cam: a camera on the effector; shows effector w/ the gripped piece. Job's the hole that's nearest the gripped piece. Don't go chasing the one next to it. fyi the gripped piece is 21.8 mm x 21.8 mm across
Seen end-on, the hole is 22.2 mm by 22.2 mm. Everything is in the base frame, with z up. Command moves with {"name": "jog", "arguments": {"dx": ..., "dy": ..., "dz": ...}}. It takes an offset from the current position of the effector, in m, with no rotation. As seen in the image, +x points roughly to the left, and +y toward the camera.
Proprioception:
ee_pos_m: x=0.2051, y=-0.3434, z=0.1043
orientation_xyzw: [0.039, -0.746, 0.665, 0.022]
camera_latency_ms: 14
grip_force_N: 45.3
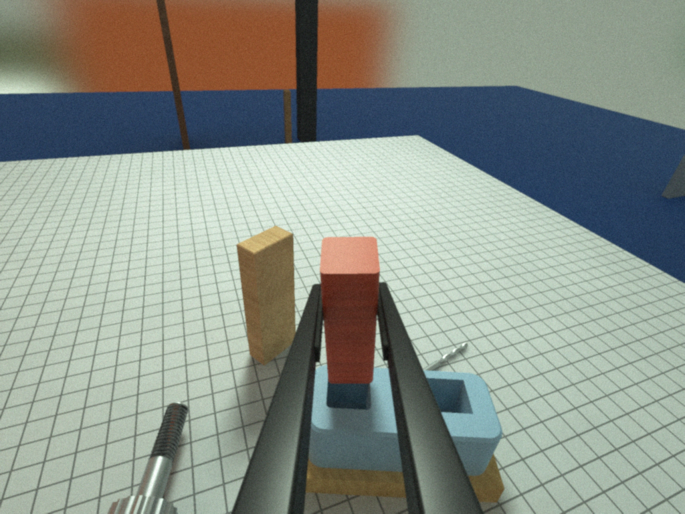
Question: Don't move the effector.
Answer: {"name": "jog", "arguments": {"dx": 0.0000, "dy": 0.0000, "dz": 0.0000}}

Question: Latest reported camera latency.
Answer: 14 ms

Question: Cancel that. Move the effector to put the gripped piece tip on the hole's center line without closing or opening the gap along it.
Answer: {"name": "jog", "arguments": {"dx": -0.0002, "dy": 0.0049, "dz": 0.0000}}
